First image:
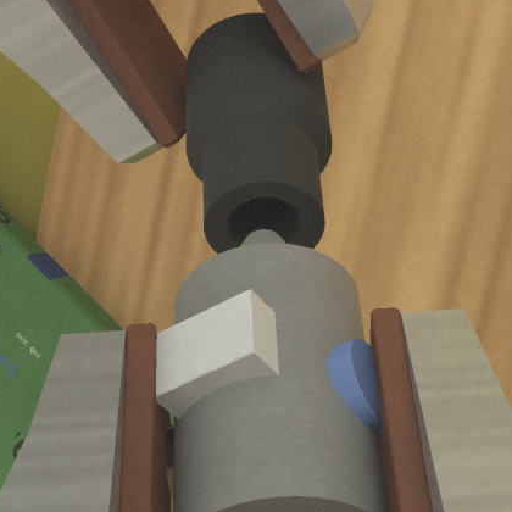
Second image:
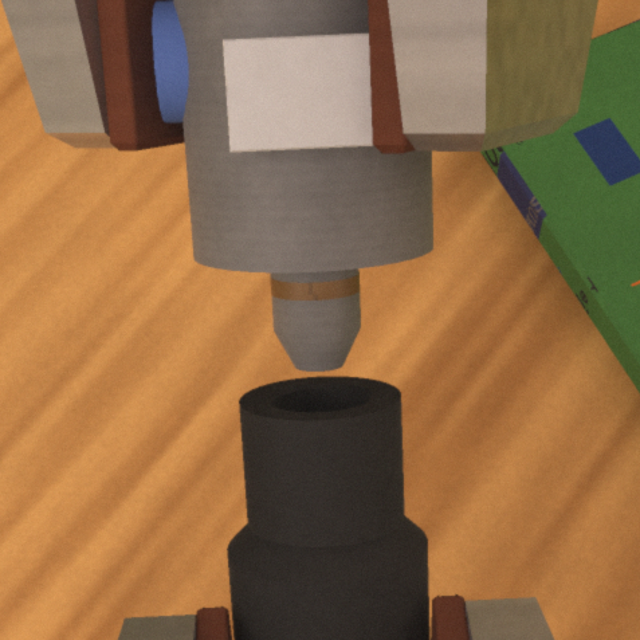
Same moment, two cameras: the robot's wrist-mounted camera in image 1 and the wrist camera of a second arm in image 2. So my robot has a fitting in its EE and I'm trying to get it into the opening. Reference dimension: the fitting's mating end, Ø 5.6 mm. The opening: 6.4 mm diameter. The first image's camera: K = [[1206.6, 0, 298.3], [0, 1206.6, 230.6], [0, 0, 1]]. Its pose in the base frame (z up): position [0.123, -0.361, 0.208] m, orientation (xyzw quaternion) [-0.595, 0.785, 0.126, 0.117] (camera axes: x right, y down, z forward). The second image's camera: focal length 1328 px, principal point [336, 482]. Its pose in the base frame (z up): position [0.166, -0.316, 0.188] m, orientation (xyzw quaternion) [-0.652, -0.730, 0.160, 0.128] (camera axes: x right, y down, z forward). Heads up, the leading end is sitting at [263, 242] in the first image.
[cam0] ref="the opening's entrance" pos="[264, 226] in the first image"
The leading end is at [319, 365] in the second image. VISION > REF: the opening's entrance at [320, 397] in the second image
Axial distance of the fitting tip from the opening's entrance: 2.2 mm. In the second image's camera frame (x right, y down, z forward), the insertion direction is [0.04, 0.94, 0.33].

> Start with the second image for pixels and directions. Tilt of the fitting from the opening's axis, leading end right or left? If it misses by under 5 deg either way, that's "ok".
ok
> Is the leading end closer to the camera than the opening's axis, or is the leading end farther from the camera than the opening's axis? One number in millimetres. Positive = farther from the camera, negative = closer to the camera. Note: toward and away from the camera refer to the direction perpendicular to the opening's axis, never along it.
0
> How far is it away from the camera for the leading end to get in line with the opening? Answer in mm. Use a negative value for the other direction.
0
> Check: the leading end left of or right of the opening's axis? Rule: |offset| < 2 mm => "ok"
ok
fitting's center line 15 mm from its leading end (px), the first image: [272, 383]
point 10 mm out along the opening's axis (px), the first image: [270, 313]
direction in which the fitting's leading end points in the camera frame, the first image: [-0.07, -0.71, 0.70]
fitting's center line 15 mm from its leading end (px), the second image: [307, 123]
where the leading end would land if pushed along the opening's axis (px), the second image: [320, 398]
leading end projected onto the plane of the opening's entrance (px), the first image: [261, 224]
